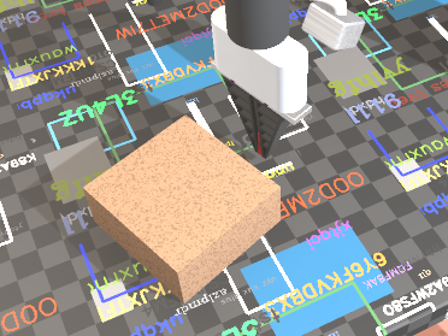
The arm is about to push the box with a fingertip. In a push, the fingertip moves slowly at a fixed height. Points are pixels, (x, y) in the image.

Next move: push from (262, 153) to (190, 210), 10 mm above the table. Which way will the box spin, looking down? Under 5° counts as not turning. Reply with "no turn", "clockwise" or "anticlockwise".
no turn
